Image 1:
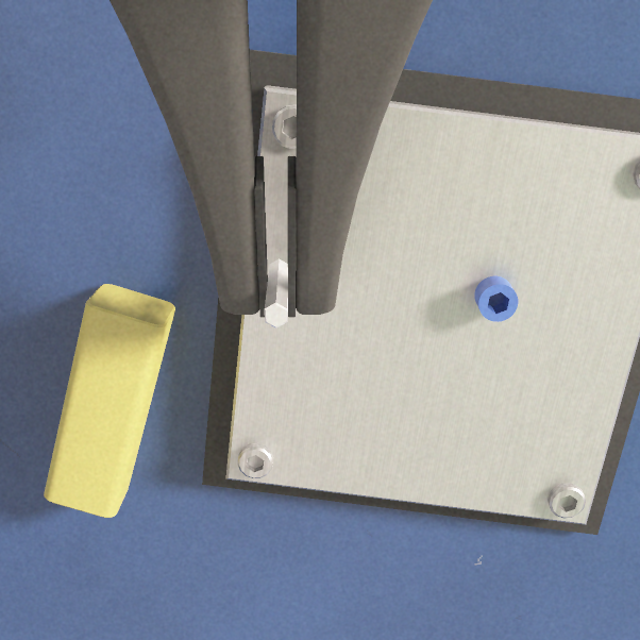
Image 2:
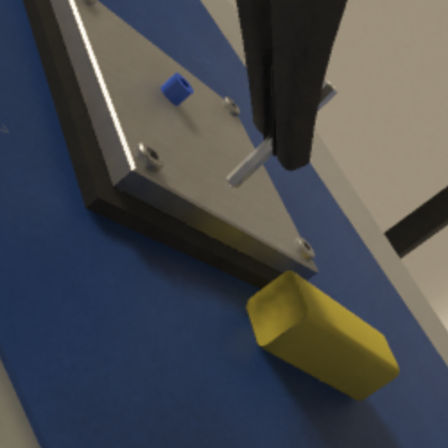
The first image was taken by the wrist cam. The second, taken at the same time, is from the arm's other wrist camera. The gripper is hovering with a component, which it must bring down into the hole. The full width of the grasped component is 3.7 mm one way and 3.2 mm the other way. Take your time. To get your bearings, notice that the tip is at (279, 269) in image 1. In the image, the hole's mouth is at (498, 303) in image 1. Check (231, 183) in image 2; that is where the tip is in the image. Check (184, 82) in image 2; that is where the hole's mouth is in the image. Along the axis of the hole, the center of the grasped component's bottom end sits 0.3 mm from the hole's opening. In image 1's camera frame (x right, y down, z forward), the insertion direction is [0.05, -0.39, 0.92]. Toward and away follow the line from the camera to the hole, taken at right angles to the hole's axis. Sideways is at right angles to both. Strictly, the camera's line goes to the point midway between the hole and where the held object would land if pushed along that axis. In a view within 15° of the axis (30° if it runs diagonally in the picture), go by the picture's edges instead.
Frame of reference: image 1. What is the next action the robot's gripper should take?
Swing the component's back end 3° left and 2° away from the camera, pivoting on its tip. Turn it 7° clockwise, as seen from its back end. Move the component 35.8 mm right and 13.2 mm away from the camera. Then slide it straight in.
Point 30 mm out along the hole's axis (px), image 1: (532, 364)
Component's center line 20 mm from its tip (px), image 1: (277, 296)
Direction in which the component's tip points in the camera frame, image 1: [0.00, -0.35, 0.94]
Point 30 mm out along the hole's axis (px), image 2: (271, 4)
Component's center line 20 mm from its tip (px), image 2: (293, 123)
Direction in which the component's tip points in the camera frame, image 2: [-0.71, 0.64, 0.31]
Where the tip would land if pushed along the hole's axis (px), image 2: (230, 183)
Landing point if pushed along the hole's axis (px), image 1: (279, 269)

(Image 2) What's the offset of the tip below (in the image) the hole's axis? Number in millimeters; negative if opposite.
25.6

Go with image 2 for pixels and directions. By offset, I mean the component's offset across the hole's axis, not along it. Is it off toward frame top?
No
